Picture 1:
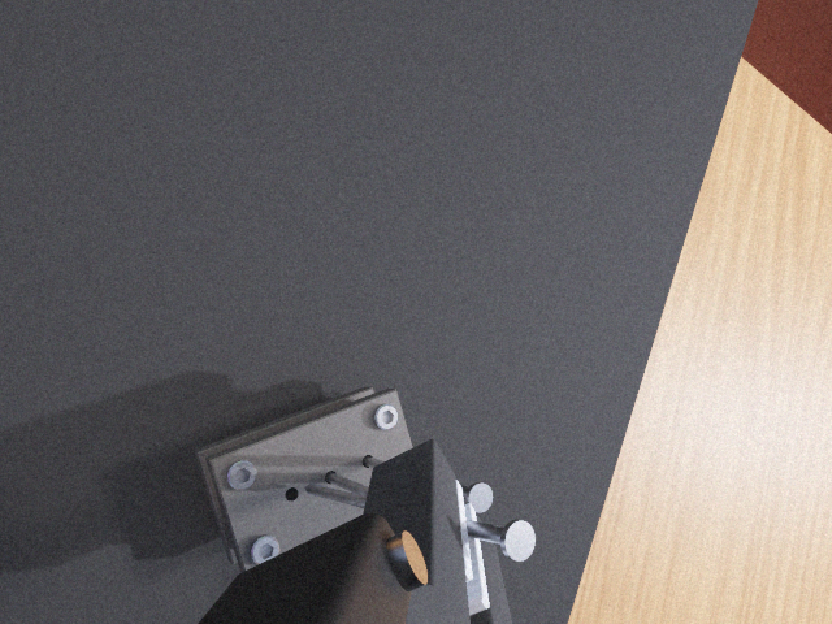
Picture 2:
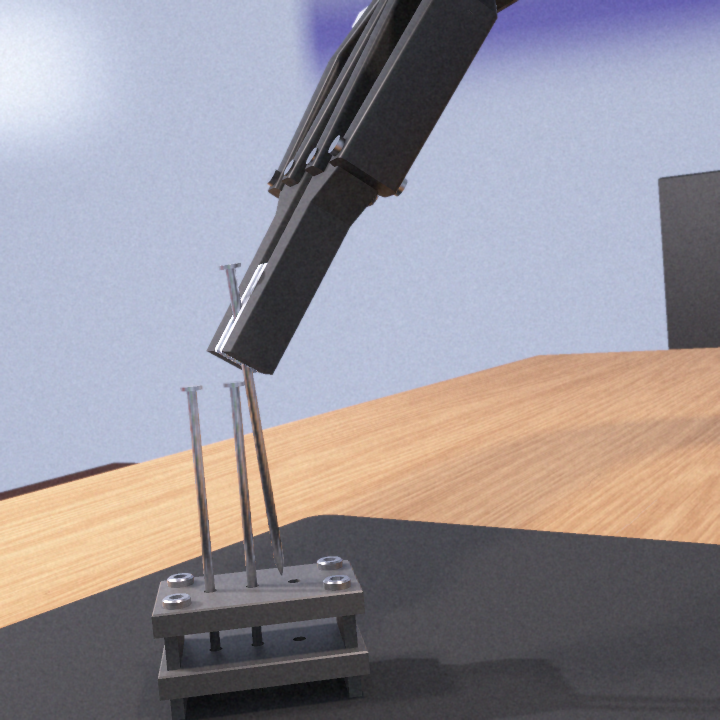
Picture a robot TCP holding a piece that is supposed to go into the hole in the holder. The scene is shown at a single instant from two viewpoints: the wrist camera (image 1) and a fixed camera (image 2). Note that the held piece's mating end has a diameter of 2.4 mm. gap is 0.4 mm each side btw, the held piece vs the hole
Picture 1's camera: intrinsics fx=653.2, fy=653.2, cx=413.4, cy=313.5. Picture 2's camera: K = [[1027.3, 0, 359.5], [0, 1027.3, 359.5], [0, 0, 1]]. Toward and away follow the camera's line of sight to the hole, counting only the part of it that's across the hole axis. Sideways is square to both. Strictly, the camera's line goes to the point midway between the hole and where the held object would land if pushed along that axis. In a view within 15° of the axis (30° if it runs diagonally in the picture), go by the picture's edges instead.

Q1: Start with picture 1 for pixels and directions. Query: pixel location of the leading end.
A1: (305, 487)

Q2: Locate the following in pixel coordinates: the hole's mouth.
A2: (291, 494)

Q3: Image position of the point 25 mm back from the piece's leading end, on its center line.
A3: (352, 499)

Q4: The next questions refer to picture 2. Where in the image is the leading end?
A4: (281, 575)

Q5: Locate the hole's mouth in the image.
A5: (294, 581)

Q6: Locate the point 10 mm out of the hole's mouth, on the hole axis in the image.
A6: (290, 540)

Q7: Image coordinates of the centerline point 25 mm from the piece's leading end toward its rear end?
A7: (265, 476)

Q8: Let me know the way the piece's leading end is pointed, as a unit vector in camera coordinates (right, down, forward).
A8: [0.15, 0.98, 0.12]

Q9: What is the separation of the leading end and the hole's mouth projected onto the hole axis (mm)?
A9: 2.0 mm

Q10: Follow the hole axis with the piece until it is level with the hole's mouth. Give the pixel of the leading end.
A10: (282, 583)

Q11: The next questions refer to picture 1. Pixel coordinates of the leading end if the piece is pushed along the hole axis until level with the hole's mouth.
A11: (302, 486)

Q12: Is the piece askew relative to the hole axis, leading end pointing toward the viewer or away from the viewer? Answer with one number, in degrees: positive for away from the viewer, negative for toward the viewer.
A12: -0.9

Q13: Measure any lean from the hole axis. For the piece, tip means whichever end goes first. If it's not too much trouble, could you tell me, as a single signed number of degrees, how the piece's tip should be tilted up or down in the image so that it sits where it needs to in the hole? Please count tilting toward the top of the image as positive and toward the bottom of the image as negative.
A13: +5.0°

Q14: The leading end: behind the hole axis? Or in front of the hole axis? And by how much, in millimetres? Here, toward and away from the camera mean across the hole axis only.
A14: behind, 1.3 mm
